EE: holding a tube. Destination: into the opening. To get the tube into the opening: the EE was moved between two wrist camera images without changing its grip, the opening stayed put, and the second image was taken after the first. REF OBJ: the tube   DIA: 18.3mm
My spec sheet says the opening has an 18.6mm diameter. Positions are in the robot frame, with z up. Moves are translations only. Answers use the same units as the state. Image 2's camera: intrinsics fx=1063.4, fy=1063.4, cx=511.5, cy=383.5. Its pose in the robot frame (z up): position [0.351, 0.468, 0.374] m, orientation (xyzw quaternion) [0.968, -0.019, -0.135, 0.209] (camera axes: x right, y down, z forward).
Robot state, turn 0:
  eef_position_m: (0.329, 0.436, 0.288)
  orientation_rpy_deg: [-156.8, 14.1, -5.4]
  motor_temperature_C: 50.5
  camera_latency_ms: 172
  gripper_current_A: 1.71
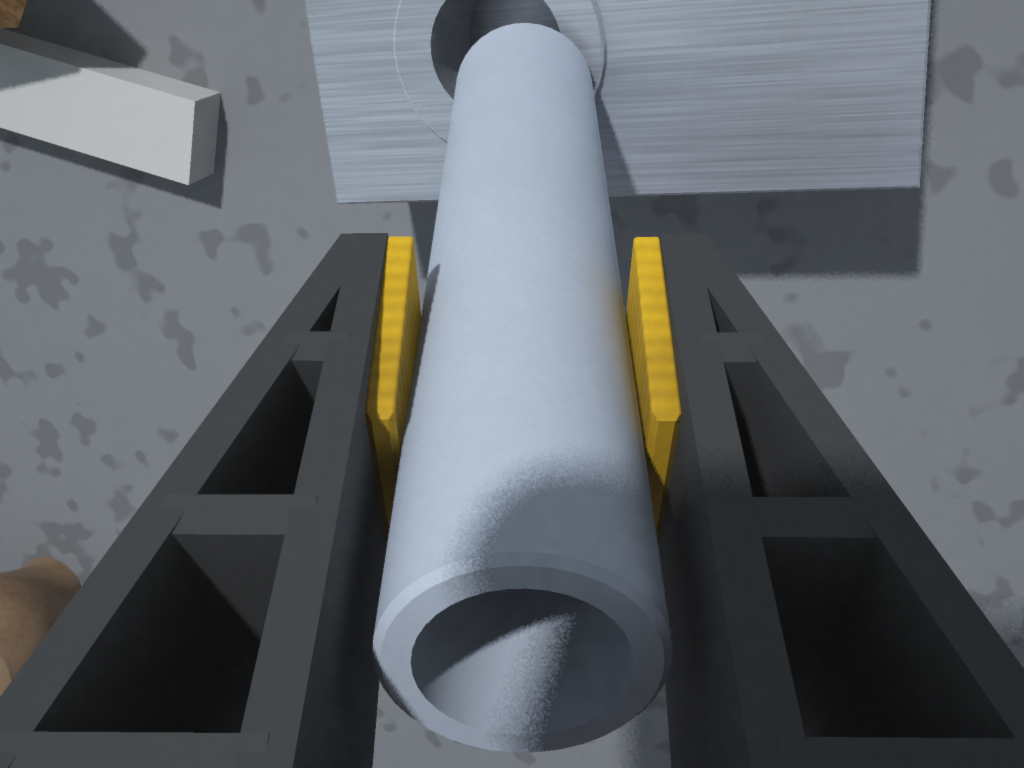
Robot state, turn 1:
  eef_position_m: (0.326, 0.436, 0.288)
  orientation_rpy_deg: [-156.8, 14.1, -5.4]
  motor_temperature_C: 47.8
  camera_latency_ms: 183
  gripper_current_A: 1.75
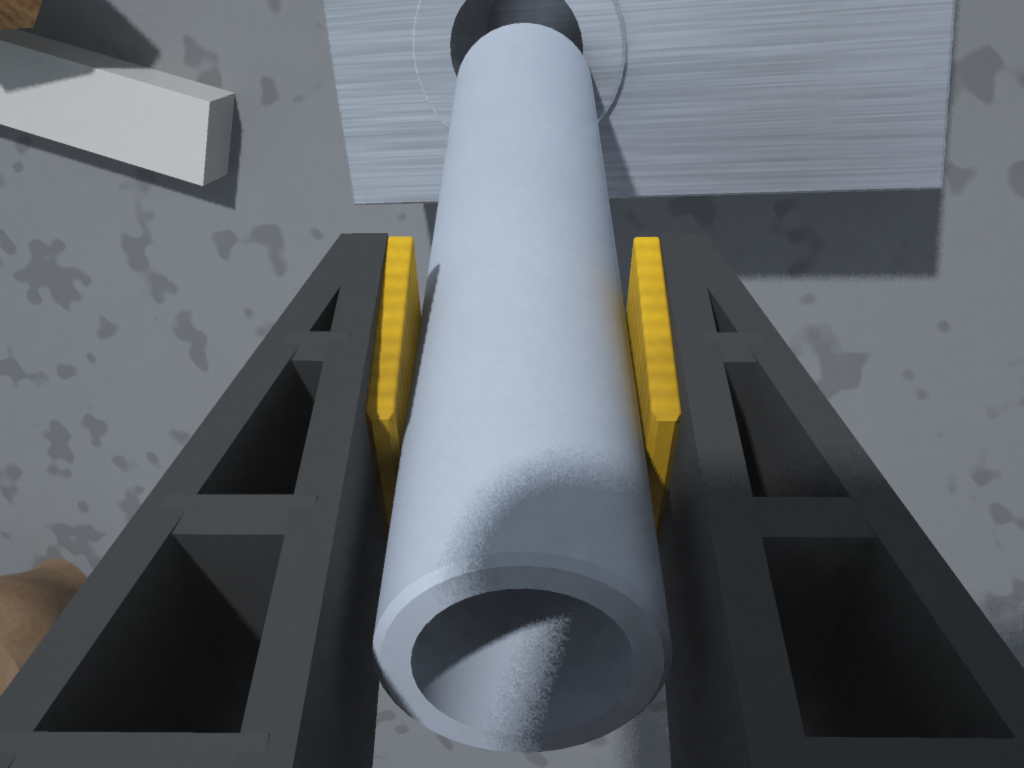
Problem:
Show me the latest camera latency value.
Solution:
183 ms

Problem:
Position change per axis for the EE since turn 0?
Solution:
(-0.003, 0.000, 0.000)
